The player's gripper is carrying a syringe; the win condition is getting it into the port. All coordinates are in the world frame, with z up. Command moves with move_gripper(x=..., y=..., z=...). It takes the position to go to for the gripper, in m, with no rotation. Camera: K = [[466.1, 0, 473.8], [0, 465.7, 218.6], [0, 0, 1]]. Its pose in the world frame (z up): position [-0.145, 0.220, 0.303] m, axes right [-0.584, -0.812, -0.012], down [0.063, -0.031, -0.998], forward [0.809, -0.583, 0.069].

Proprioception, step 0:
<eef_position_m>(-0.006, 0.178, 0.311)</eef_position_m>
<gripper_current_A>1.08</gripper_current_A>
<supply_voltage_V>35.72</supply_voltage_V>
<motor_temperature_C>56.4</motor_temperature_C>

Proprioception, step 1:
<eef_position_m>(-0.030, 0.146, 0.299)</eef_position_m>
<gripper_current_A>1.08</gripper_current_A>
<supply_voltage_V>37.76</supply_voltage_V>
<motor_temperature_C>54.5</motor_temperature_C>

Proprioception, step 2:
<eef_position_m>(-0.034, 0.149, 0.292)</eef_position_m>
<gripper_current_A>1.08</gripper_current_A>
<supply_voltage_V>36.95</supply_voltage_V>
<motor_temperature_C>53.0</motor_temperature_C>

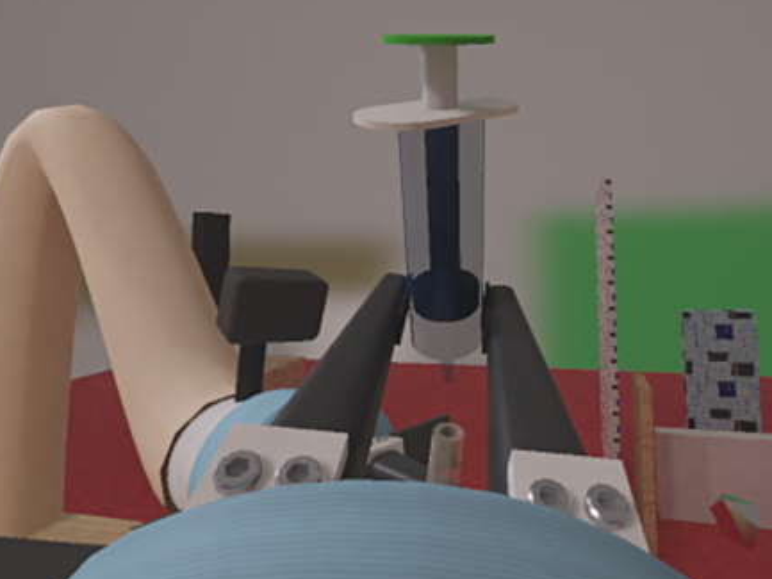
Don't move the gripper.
move_gripper(x=-0.034, y=0.149, z=0.292)
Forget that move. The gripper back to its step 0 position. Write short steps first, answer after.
Now at (-0.034, 0.149, 0.292)
Move by (0.028, 0.029, 0.019)
x: -0.034 + 0.028 = -0.006
y: 0.149 + 0.029 = 0.178
z: 0.292 + 0.019 = 0.311
=> move_gripper(x=-0.006, y=0.178, z=0.311)
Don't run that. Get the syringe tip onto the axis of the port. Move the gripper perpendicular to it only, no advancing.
move_gripper(x=-0.035, y=0.147, z=0.292)
